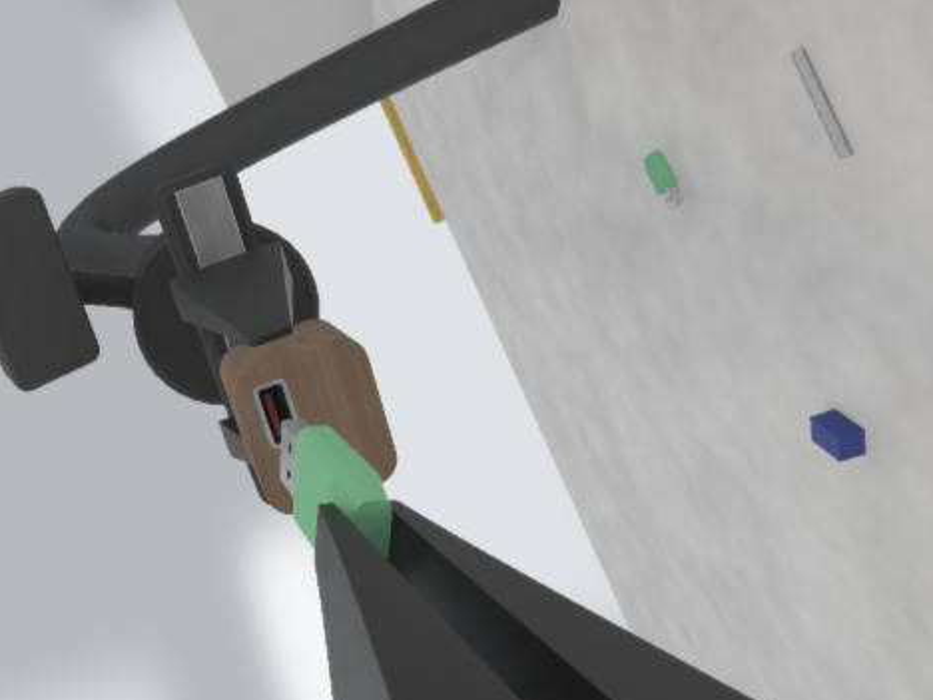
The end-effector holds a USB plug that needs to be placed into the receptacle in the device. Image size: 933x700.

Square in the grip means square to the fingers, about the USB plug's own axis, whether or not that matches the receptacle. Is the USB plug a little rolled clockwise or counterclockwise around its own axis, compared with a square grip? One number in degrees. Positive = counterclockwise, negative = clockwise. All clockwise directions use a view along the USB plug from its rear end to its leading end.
0
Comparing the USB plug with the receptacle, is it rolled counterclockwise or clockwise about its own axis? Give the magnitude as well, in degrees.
19° clockwise
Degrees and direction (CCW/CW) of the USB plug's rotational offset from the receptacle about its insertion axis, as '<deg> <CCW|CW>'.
19 CW
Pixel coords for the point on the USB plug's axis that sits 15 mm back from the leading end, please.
(319, 482)
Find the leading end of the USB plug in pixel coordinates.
(291, 448)
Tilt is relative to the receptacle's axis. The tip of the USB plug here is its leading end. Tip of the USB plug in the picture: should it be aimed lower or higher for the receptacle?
lower
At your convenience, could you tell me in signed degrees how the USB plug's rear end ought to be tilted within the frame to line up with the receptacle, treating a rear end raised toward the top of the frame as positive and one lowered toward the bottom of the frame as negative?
+2°
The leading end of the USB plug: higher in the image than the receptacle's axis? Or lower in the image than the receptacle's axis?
lower
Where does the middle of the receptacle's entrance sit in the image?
(278, 414)
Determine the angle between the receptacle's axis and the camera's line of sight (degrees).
22
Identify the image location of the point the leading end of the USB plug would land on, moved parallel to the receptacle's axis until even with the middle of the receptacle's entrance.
(275, 422)
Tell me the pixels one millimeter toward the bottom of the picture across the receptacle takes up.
4.5
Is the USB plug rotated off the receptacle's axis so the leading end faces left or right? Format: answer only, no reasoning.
left
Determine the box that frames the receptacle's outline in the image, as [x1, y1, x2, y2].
[257, 382, 298, 445]
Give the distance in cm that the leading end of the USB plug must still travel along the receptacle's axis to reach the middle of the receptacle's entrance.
1.57 cm
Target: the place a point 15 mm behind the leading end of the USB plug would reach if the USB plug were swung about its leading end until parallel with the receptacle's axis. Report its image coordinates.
(311, 480)
